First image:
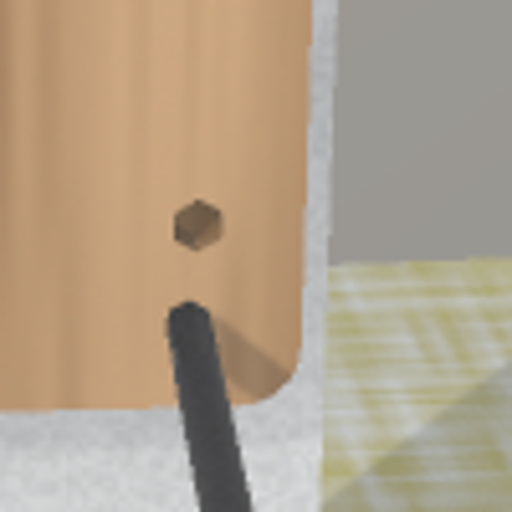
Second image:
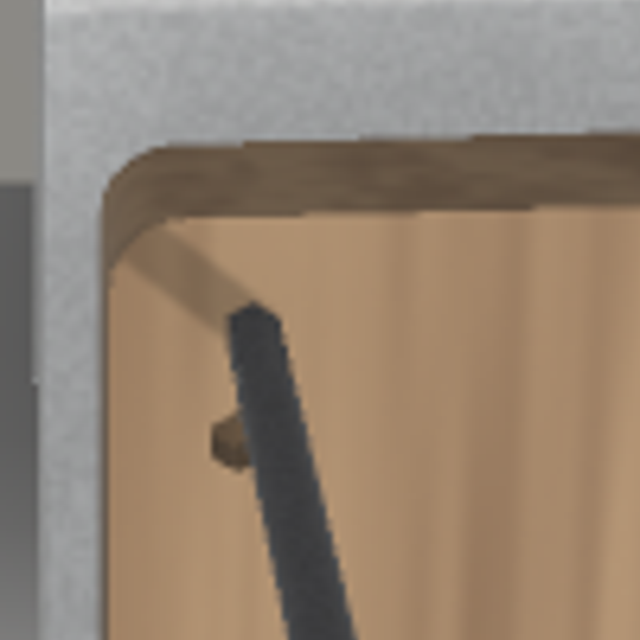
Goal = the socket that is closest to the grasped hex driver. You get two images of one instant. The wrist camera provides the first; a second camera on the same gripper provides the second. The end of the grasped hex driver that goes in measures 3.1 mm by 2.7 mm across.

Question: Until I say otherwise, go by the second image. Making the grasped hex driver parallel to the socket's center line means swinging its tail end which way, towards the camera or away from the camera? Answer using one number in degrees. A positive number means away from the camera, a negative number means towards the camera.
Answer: -0.2
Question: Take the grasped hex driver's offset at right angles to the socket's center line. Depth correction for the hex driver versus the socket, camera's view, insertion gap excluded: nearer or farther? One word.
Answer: farther
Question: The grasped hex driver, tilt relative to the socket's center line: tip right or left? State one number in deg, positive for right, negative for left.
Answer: -0.5
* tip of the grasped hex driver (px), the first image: (187, 321)
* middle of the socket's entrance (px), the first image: (198, 226)
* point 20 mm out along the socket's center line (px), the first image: (225, 333)
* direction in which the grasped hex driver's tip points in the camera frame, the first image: [0.04, -0.46, 0.89]
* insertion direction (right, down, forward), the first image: [0.03, -0.46, 0.89]
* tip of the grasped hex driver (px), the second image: (252, 328)
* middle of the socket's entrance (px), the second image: (239, 441)
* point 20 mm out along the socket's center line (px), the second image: (267, 591)
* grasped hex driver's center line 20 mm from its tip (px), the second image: (284, 472)
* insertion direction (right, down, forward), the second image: [0.03, -0.46, 0.89]
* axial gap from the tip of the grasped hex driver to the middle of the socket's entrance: 0.2 mm
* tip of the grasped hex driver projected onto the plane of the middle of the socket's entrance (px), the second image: (252, 327)
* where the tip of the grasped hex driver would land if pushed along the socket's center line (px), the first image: (187, 320)
